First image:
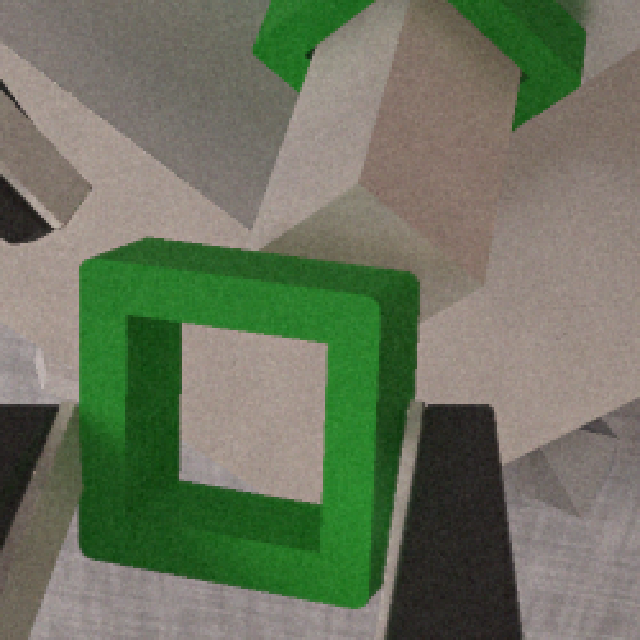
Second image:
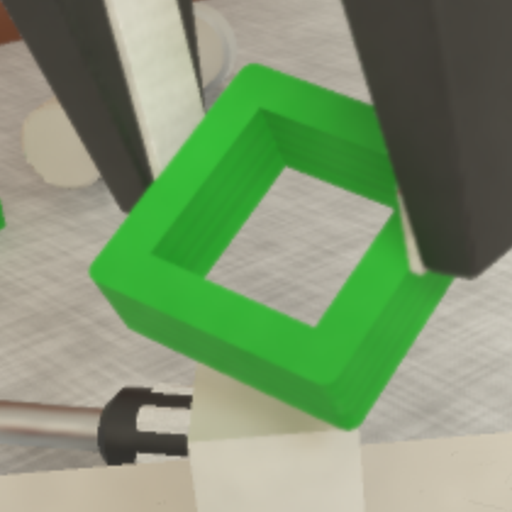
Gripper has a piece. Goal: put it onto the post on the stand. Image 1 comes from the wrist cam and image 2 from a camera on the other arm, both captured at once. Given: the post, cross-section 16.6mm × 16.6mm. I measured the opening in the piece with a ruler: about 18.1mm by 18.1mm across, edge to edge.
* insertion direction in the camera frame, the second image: [0.02, 0.87, 0.49]
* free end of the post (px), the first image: (362, 274)
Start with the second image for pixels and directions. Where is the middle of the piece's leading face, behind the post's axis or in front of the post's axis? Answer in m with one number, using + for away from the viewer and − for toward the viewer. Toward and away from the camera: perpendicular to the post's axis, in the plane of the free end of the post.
-0.003
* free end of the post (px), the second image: (273, 393)
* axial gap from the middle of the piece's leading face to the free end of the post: 0.015 m
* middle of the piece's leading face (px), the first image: (272, 400)
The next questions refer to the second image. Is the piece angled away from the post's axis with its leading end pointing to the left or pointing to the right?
right
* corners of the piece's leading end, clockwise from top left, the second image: (274, 120), (502, 207), (354, 437), (121, 326)
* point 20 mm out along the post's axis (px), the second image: (254, 211)
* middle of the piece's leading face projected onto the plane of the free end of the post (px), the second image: (323, 401)
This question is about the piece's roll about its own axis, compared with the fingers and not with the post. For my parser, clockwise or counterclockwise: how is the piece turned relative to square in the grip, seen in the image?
clockwise
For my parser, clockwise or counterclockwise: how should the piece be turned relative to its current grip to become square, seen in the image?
counterclockwise
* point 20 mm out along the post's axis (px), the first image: (319, 438)
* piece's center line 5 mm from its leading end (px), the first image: (246, 417)
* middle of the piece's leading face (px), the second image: (311, 267)
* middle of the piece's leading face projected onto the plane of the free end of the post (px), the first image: (308, 281)
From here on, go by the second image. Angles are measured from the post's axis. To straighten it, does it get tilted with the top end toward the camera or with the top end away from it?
Top away
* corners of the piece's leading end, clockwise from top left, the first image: (138, 234), (422, 272), (408, 567), (135, 517)
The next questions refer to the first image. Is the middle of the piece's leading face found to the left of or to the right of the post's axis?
left
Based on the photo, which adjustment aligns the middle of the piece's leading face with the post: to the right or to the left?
right
